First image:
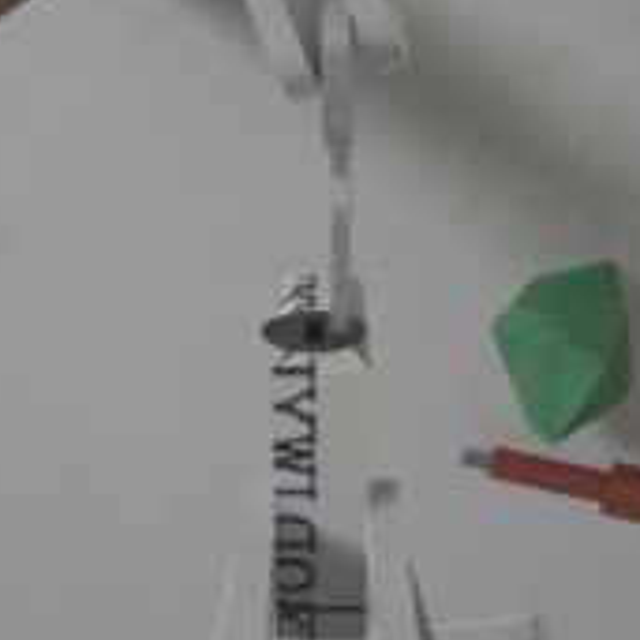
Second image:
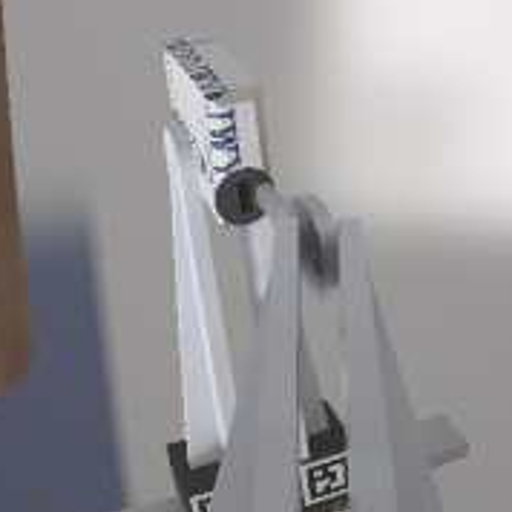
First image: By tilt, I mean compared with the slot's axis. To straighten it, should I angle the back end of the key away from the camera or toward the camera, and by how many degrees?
Toward the camera, 5.6 degrees
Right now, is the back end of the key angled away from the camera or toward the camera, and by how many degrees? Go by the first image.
Away from the camera, 5.6 degrees
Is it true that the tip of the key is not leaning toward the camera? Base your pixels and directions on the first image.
No
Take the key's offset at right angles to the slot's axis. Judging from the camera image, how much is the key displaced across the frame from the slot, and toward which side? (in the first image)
3 mm toward the right
